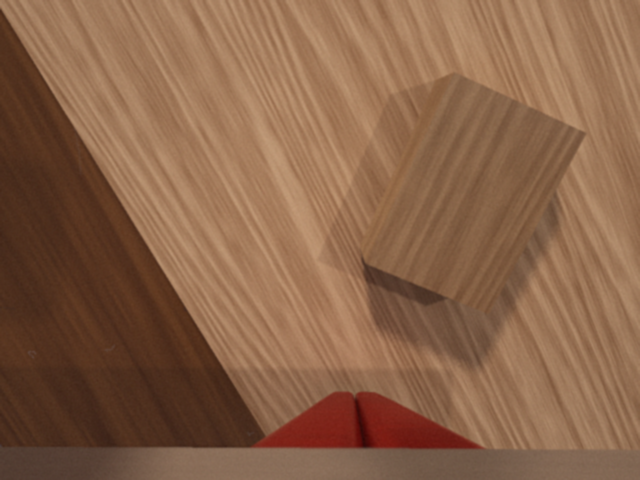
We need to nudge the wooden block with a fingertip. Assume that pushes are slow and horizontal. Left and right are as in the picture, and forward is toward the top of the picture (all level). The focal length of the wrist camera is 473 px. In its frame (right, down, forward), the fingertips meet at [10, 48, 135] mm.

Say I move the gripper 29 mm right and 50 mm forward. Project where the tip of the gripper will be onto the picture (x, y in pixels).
[469, 236]

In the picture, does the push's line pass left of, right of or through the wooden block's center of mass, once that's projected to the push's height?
Right of it

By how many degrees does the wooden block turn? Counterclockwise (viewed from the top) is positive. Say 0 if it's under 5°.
25
